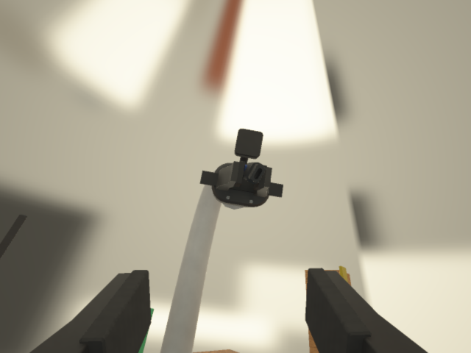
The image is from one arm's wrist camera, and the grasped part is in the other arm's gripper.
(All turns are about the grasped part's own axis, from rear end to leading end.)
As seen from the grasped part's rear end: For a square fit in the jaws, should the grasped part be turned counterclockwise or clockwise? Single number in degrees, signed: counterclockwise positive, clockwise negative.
-20
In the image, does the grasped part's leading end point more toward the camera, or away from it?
Toward
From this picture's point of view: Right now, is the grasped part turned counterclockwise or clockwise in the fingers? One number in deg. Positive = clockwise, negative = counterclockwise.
20
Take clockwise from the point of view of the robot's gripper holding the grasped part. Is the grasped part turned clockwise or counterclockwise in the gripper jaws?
Counterclockwise
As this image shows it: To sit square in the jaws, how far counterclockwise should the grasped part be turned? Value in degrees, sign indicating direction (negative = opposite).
20
